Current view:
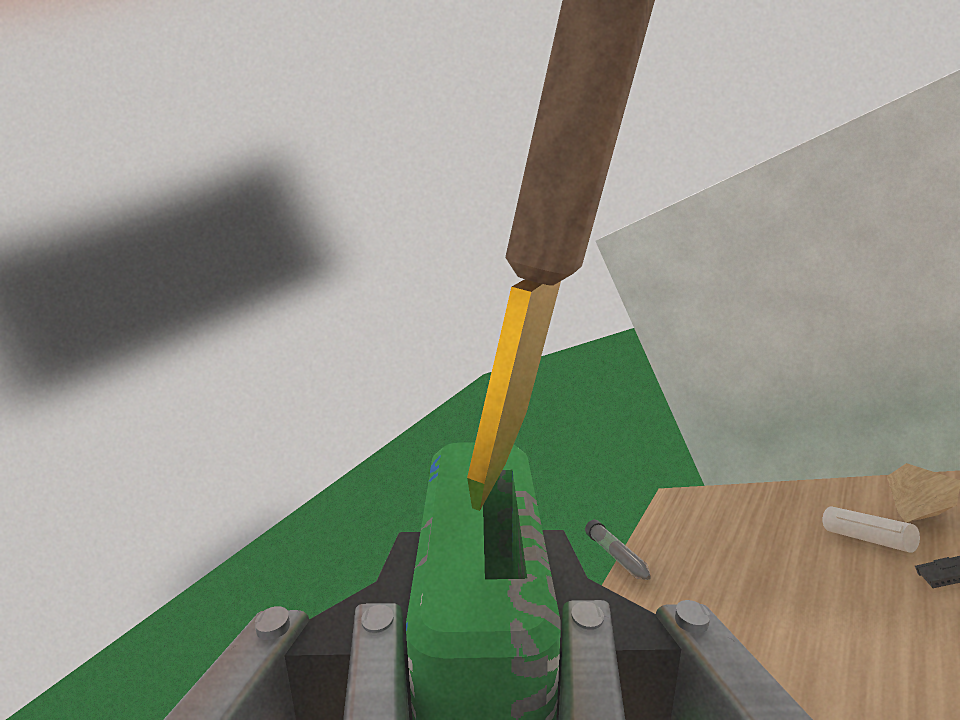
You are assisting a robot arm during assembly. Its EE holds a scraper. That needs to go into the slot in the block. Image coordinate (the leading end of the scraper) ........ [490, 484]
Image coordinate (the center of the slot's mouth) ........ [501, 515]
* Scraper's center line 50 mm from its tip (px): [574, 148]
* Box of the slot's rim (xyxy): [482, 469, 527, 579]
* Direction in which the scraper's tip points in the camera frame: [-0.20, 0.92, 0.33]
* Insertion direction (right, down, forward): [0.01, 0.95, 0.31]
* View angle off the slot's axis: 55°
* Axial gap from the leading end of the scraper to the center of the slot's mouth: 0.0068 m
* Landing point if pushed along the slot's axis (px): [490, 521]

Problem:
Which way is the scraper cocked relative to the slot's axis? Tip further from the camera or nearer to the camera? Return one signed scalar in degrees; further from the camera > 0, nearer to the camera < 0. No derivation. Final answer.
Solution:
1

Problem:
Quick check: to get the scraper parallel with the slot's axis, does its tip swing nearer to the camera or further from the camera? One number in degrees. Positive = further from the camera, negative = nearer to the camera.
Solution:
-1

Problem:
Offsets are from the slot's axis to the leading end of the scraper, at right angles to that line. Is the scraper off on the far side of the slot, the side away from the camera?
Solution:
No

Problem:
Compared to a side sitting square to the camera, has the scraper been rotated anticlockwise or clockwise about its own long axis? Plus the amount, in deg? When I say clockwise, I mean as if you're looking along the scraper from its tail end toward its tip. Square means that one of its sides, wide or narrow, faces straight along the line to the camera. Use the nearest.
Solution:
Clockwise, 9°

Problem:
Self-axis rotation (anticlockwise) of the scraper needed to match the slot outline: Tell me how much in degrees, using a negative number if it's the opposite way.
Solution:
18

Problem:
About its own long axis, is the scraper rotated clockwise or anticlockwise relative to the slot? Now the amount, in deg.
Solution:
Clockwise, 18°
